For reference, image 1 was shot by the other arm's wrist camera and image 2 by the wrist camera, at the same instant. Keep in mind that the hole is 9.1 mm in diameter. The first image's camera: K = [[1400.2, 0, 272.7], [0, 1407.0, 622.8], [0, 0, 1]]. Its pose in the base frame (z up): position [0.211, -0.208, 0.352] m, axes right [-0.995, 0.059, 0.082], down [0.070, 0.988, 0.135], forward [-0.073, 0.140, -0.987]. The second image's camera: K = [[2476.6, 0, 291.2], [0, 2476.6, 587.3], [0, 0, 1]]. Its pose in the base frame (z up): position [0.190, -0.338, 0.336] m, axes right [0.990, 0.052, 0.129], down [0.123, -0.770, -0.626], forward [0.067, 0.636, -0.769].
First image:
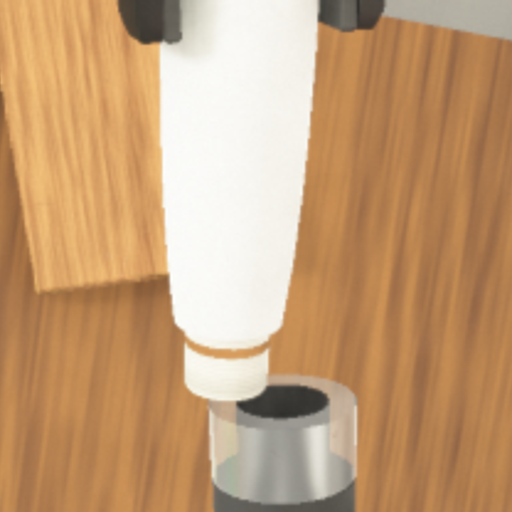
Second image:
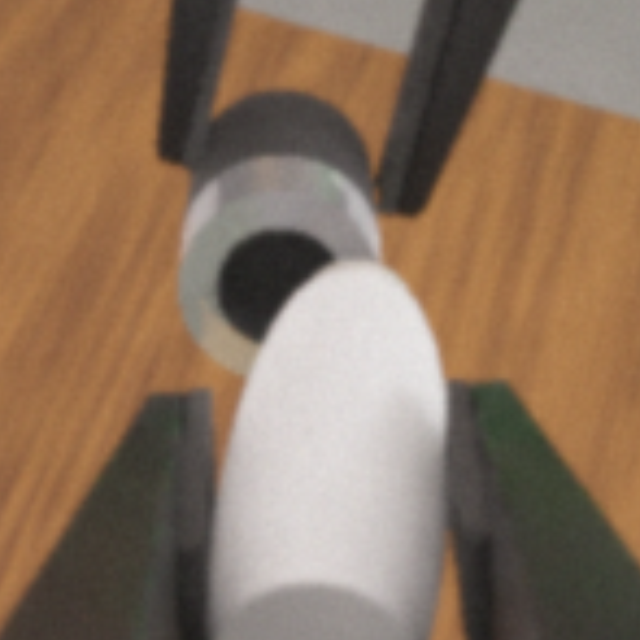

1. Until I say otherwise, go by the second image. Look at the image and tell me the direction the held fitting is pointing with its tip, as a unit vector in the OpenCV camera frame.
[0.06, -0.40, 0.91]
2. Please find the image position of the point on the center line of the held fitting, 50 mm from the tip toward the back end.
[321, 608]
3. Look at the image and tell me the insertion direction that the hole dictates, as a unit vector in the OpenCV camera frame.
[0.00, -0.47, 0.88]
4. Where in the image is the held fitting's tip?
[356, 313]
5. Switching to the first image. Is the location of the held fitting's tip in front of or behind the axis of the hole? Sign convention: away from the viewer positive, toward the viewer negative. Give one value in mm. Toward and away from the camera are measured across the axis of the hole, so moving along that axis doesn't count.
0.0
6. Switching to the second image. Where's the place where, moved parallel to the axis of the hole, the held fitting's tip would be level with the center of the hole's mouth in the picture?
[355, 303]
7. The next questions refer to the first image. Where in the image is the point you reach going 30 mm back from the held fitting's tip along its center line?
[238, 54]
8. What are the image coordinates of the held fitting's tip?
[225, 384]
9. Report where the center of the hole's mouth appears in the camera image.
[282, 401]
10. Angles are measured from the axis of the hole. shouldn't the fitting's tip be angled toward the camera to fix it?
yes
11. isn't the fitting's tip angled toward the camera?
no
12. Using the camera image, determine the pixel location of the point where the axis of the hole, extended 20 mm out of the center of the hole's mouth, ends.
[278, 190]
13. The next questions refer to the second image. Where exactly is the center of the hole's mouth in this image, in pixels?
[280, 288]
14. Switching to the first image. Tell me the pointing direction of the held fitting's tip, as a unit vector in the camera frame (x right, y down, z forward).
[-0.05, 0.83, 0.56]
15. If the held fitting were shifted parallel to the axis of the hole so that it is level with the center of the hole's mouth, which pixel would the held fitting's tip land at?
[226, 402]
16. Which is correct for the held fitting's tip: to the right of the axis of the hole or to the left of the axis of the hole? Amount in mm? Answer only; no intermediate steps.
left, 5.4 mm
